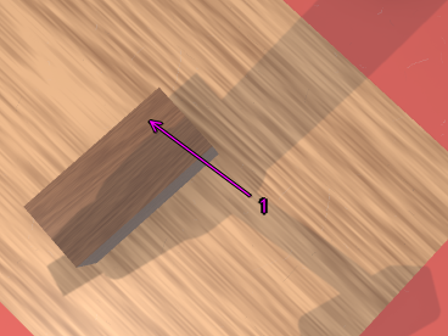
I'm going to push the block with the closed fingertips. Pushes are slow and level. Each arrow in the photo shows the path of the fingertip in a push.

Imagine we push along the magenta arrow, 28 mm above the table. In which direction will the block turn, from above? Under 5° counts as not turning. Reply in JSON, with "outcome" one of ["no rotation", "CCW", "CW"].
{"outcome": "CCW"}
